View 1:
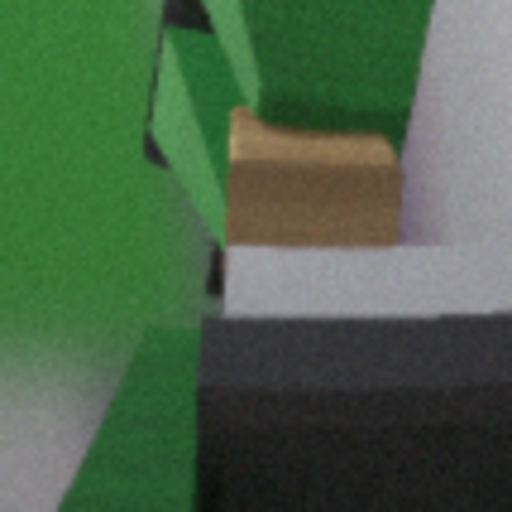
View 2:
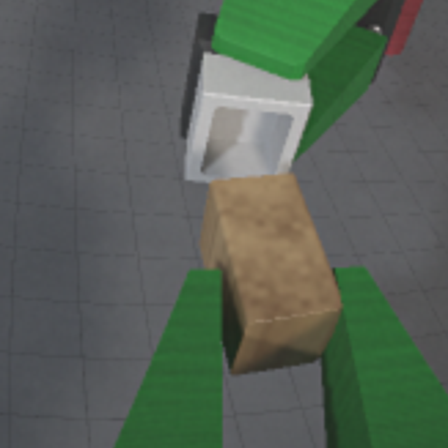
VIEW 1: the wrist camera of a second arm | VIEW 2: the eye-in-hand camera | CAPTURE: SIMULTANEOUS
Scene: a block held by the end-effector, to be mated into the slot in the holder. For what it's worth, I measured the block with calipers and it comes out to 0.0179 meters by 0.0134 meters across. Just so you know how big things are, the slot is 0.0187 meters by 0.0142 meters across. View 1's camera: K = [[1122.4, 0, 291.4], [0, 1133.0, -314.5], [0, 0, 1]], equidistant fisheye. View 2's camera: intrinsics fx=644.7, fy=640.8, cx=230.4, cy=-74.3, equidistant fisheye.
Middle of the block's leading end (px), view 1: [313, 224]
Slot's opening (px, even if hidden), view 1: [362, 334]
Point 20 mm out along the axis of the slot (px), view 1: [348, 226]
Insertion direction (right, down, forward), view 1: [0.02, 0.05, -1.00]
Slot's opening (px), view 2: [245, 146]
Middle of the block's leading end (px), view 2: [245, 211]
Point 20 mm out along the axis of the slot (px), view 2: [249, 233]
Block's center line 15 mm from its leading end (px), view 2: [268, 289]
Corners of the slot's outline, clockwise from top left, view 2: [214, 105], [295, 114], [272, 181], [199, 174]
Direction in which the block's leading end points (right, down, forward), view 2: [-0.21, -0.46, 0.86]
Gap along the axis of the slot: 0.0182 m
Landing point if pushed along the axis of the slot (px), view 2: [242, 131]
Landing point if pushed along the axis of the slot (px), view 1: [320, 323]
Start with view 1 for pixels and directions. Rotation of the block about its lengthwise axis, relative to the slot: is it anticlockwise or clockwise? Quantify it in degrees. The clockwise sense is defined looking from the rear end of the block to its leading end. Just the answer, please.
2° anticlockwise
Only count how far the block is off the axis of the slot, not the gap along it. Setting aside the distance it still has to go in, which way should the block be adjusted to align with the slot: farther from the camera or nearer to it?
Farther
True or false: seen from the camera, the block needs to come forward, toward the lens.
False
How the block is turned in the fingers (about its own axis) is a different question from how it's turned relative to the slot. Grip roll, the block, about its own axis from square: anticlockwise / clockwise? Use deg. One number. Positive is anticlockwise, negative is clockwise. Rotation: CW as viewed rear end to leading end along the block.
-6
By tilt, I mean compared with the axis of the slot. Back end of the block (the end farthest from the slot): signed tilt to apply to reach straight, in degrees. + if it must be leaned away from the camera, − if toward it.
-11°
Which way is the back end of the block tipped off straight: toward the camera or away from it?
The back end is tipped away from the camera.
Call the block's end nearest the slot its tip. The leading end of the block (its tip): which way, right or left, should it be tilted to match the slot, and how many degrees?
Left, 2°
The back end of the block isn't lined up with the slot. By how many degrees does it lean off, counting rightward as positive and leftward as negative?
-2°
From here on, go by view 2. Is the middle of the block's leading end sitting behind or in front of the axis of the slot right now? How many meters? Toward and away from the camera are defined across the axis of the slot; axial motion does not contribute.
0.0040 m in front
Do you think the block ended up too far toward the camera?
Yes
